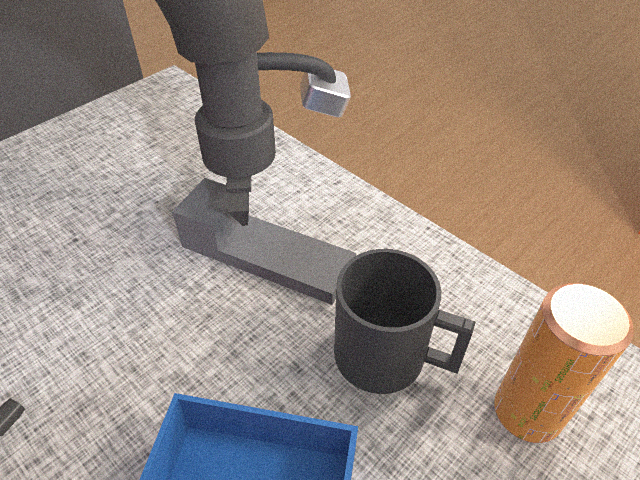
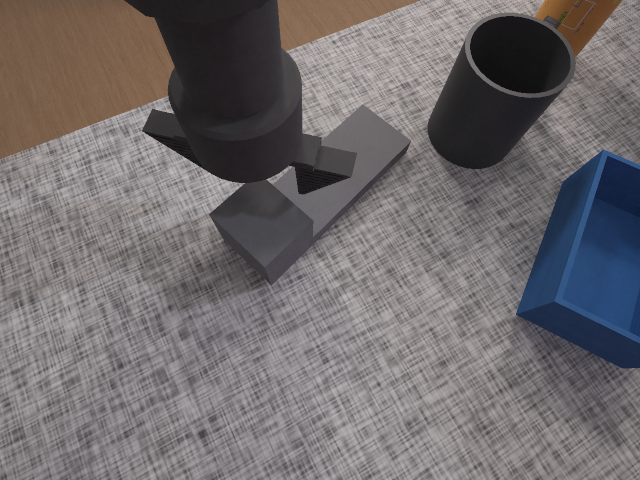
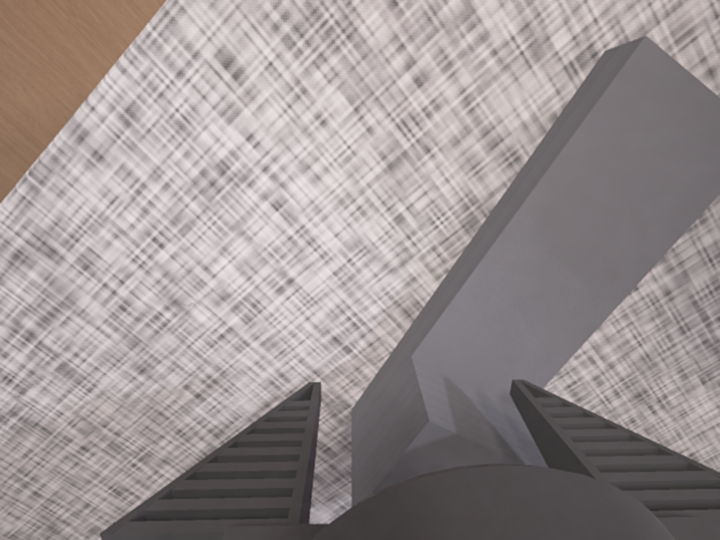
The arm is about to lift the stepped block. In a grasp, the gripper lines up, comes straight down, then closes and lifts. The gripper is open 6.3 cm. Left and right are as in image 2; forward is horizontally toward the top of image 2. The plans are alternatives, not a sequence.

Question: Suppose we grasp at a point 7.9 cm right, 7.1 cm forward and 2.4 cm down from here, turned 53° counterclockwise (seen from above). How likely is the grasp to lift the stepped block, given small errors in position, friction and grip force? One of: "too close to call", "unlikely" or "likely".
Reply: unlikely

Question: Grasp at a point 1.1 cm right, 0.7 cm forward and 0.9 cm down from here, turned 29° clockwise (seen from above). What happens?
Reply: The fingers miss it, and close on air.

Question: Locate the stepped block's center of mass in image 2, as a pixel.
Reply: (302, 200)

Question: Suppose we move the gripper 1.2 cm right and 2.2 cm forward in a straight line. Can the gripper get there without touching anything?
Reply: Yes.
